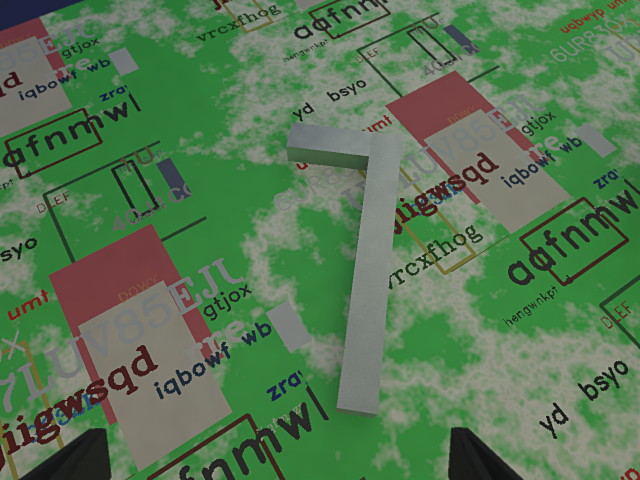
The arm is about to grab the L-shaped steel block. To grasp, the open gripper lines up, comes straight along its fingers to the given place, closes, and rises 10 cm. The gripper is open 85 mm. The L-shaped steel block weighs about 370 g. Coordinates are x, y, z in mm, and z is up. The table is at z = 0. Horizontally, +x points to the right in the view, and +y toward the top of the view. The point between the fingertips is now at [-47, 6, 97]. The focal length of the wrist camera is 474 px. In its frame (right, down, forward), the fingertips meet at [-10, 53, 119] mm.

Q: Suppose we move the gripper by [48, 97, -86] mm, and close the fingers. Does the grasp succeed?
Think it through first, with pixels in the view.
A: Open fingertips: [309, 252] and [478, 252]
Their height above the table: 11 mm
Way in: clear.
The fingers overlap it by 9 mm from their tips.
Width at the pads: 17 mm
Once gripped, the pads press on it head-on.
Weight: about 370 g
Center of mass: [361, 229]
The pads can hold that.
Answer: Yes.
